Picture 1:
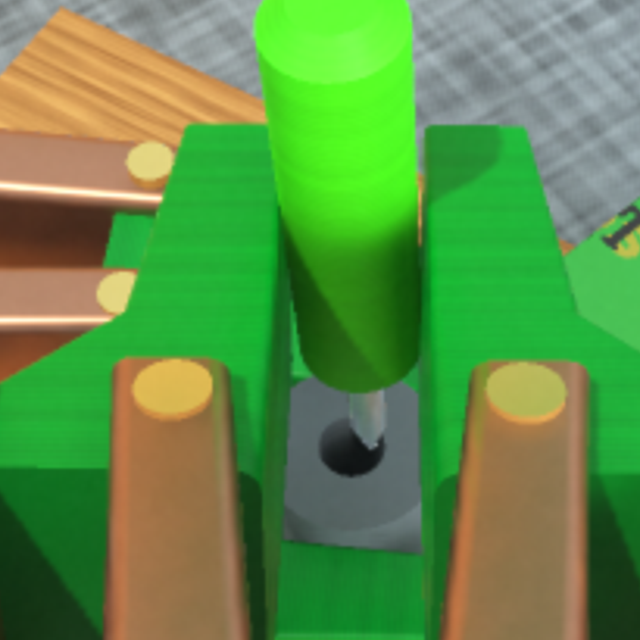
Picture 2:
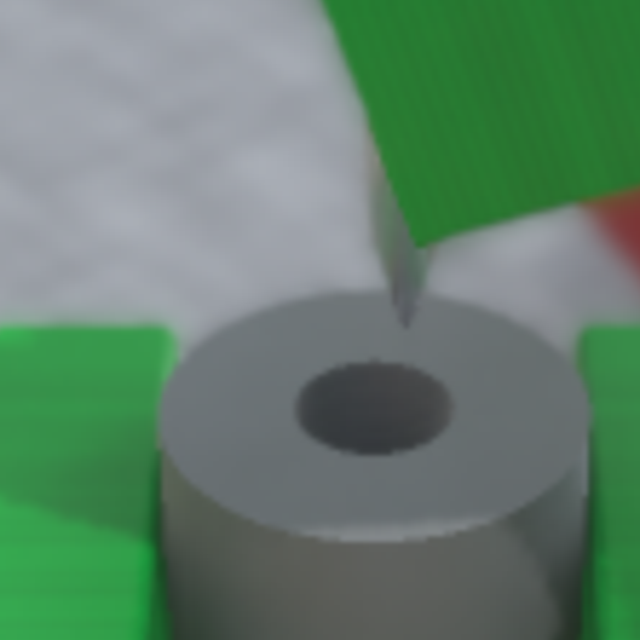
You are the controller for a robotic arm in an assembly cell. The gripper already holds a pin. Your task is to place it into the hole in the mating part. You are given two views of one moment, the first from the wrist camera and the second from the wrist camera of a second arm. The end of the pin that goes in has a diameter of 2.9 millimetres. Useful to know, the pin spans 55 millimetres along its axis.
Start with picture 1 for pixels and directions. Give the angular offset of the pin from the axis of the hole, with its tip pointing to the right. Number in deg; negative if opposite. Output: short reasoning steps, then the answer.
Tip at [370, 447]
50 mm back along its center line: [335, 59]
If it were straight, that would be at [374, 66]
The difference has a component of 39.2 px to the left
At about 16.1 px/mm, that's 39.2 / 16.1 = 2.4 mm
Its tail end leans asin(2.4 / 50) = 3° that way, so its tip points to the right
Answer: +3

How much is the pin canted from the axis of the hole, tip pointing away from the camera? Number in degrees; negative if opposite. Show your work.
Tip at [370, 447]
50 mm back along its center line: [335, 59]
If it were straight, that would be at [374, 66]
The difference has a component of 7.8 px further from the camera
At about 12.35 px/mm, that's 7.8 / 12.35 = 0.6 mm
Its tail end leans asin(0.6 / 50) = 1° that way, so its tip points nearer to the camera
Answer: -1

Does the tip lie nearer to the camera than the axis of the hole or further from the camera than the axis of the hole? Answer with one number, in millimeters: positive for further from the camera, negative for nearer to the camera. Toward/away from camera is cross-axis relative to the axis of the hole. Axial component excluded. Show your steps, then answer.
Picture 1: tip at [370, 447], hole at [351, 446]
Picture 2: tip at [406, 324], hole at [374, 407]
Let g be the gap along the axis, d the offset away from picture 1's camera, and s the offset to the right in picture 1
s ≈ 1.6 mm
In picture 1 it looks -0.1 mm out along the axis: 0.47 g + 0.88 d - 0.01 s = -0.1
In picture 2 it looks 3.0 mm out along the axis: 0.81 g - 0.05 d + 0.59 s = 3.0
Solving: g = 2.5 mm, d = -1.4 mm
Answer: -1.4
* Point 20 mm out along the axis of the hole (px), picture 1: [350, 324]
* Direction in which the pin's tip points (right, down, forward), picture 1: [0.05, 0.61, 0.79]
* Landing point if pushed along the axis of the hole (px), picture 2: [406, 379]
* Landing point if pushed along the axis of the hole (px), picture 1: [370, 460]
